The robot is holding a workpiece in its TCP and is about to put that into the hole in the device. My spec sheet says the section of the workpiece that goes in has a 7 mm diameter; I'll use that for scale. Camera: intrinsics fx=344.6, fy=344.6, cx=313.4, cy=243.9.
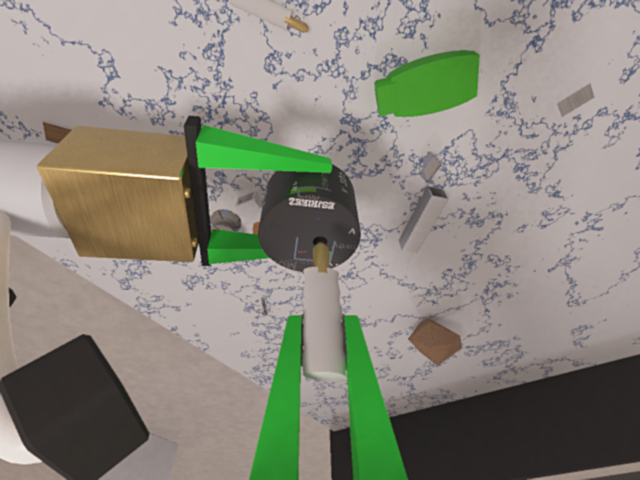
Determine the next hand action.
Move the workpiece 20.7 mm away from the camera. Then push it straight in.
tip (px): (320, 245)
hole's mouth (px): (320, 241)
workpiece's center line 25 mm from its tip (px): (321, 288)
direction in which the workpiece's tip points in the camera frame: [-0.01, -0.68, 0.73]
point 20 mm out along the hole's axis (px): (320, 269)
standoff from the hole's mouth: 24.6 mm
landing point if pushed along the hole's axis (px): (319, 211)
